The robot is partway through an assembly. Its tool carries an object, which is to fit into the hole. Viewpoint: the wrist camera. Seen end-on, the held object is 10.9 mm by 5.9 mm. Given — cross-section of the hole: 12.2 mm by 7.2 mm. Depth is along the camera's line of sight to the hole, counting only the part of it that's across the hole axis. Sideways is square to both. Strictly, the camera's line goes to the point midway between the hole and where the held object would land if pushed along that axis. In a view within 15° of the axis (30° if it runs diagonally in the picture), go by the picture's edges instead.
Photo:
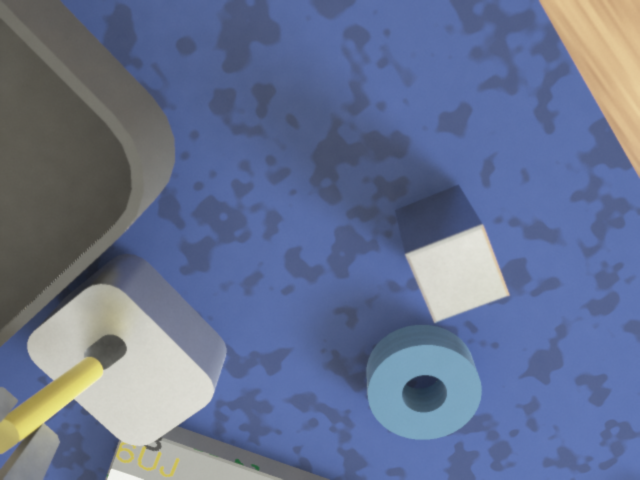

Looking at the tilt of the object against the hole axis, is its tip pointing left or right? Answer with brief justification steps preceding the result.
Tip at (86, 372)
20 mm back along its center line: (24, 419)
If it were straight, that would be at (49, 426)
The difference has a component of 25.1 px left
At about 4.89 px/mm, that's 25.1 / 4.89 = 5.1 mm
Its tail end leans asin(5.1 / 20) = 15° that way, so its tip points right
So: Right
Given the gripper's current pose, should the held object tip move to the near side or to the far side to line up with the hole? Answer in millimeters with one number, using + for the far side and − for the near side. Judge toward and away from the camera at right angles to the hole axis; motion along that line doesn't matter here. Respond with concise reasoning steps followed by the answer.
Tip at (86, 372), hole at (105, 352)
Gap along the axis ≈ 5.6 mm
Pushed straight in, it lands at (95, 359)
Its miss has a component of 11.2 px to the far side
Scale that way ≈ 3.36 px/mm
Offset = 11.2 / 3.36 = 3.3 mm
So: -3.3
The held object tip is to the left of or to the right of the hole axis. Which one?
Left
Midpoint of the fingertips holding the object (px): (23, 417)
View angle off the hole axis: 38°
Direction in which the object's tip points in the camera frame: [0.31, -0.30, 0.90]
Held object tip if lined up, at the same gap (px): (96, 365)
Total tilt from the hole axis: 16°
